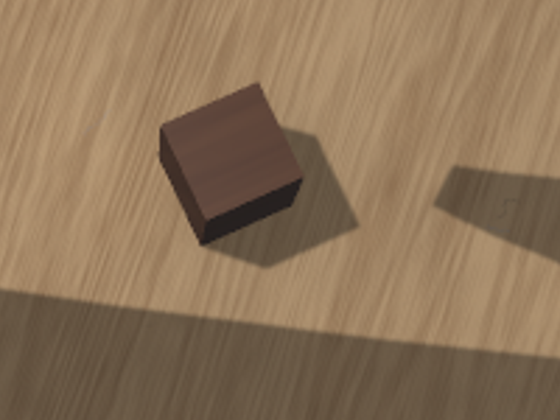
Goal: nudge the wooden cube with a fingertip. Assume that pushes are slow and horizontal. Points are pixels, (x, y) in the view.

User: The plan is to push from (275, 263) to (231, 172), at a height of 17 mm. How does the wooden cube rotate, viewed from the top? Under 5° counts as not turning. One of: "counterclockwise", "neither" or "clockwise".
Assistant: neither
